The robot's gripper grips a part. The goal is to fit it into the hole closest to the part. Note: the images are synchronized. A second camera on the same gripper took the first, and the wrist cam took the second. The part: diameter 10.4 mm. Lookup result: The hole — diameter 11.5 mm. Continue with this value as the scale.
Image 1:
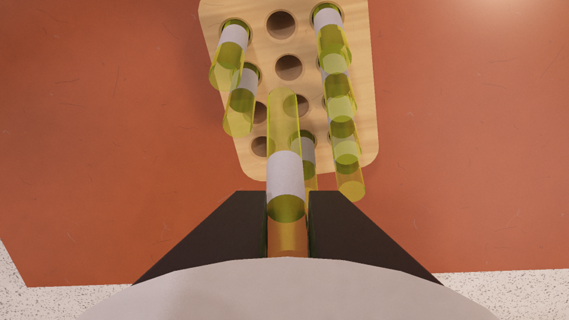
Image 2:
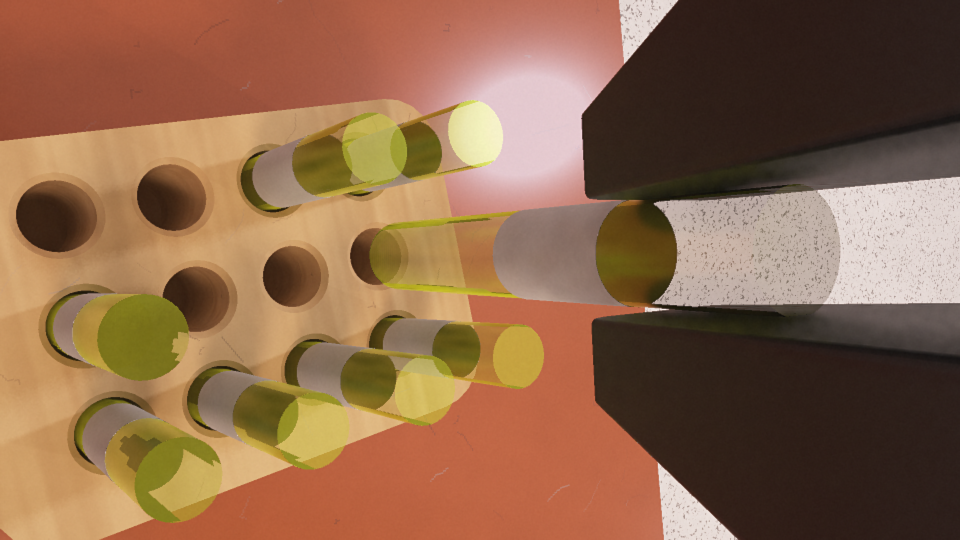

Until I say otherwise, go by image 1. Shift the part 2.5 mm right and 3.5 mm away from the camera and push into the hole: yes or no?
No. Swing the part's rear end 4.3 deg towards the camera, pivoting on its tip. Then make that move, and guide it straight in.

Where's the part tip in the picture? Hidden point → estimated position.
[281, 98]

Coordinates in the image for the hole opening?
[288, 69]

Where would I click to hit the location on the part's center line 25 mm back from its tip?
[283, 141]

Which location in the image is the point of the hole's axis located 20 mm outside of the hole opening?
[288, 90]

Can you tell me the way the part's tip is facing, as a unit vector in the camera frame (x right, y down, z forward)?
[-0.03, -0.63, 0.77]

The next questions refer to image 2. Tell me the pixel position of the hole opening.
[294, 276]

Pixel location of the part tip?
[398, 255]

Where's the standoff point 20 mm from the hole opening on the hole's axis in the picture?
[341, 274]

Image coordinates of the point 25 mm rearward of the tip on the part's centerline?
[480, 254]

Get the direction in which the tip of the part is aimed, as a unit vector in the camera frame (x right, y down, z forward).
[-0.52, -0.02, 0.86]

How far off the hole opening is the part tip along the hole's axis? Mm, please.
33.3 mm

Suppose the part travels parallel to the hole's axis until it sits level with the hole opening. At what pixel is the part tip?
[311, 262]

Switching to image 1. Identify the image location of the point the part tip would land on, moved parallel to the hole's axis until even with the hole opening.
[282, 61]

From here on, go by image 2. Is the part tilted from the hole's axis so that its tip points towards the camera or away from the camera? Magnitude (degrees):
4.4 deg away

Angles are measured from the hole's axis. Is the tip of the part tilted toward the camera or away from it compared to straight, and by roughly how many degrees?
Away from the camera, 4.4°
